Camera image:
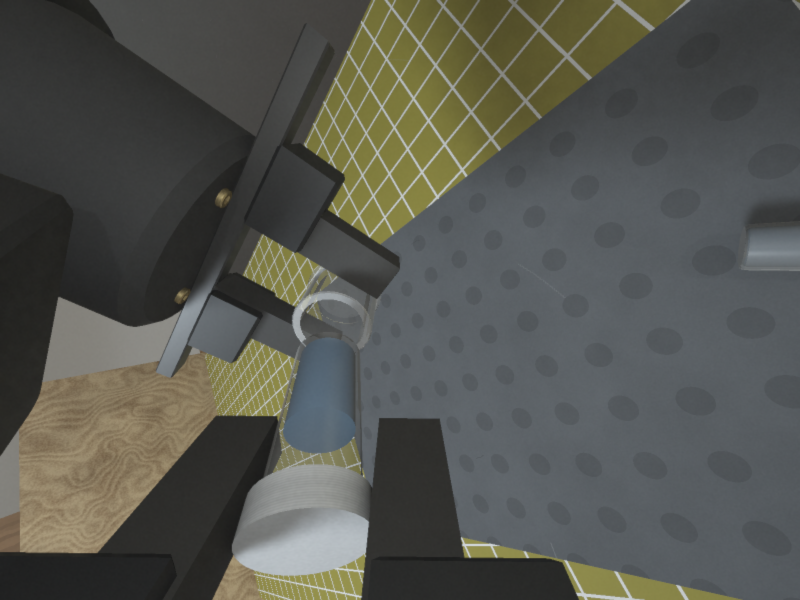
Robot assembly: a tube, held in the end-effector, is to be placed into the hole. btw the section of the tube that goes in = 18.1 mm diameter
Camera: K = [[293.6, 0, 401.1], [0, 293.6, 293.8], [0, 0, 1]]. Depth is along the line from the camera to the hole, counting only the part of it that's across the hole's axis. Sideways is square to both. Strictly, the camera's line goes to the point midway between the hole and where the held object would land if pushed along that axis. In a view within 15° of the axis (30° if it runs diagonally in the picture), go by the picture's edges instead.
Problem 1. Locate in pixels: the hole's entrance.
[332, 326]

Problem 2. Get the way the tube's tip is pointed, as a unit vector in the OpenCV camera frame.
[-0.14, -0.48, 0.87]

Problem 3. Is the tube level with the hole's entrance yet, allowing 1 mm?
no

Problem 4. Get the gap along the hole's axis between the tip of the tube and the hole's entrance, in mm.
7

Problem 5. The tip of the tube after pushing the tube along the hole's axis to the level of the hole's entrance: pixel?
[333, 340]

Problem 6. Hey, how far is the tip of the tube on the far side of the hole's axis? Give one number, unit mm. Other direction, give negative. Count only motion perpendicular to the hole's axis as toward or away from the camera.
5

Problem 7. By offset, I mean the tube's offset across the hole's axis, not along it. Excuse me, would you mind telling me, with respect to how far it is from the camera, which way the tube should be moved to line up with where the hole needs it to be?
Nearer the camera

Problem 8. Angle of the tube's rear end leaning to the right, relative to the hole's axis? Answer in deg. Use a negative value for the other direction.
8

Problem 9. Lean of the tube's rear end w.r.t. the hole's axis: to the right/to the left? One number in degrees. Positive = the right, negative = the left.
8
